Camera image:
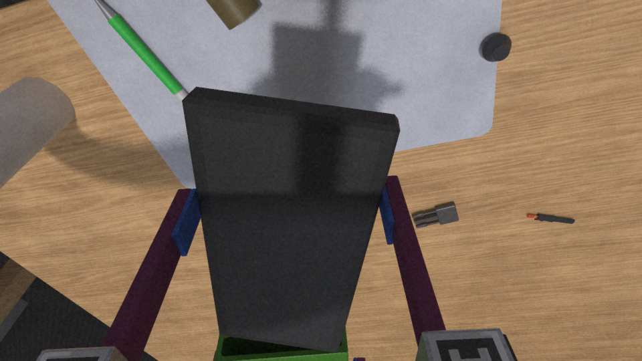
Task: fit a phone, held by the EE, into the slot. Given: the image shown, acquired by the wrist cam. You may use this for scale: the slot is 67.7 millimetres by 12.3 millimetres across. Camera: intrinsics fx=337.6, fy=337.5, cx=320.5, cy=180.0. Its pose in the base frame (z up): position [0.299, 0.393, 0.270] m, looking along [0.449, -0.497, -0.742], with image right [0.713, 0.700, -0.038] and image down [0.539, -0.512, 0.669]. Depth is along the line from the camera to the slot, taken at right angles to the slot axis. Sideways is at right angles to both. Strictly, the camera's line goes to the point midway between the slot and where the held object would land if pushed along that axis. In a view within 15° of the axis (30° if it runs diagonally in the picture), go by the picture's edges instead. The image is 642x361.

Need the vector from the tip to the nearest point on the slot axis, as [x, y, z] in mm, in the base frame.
[0.0, 0.0, 0.0]
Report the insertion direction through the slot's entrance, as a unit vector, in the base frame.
[0.75, -0.66, 0.06]
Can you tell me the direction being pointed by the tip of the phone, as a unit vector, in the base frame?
[0.62, -0.78, 0.08]
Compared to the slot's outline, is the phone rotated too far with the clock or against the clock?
with
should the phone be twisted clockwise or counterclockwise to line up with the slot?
counterclockwise
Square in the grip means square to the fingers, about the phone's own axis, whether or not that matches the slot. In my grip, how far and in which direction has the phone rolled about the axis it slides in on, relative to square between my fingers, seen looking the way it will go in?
6.6° clockwise
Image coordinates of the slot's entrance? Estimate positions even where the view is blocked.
(281, 340)
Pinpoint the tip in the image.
(280, 335)
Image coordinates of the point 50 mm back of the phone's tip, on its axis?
(283, 281)
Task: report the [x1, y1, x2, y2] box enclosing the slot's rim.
[220, 326, 342, 356]
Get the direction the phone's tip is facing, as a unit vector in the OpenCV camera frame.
[-0.10, 0.78, 0.61]
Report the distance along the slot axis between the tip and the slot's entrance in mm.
6 mm
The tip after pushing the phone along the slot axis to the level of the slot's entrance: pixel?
(281, 341)
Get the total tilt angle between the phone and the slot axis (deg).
9.8°
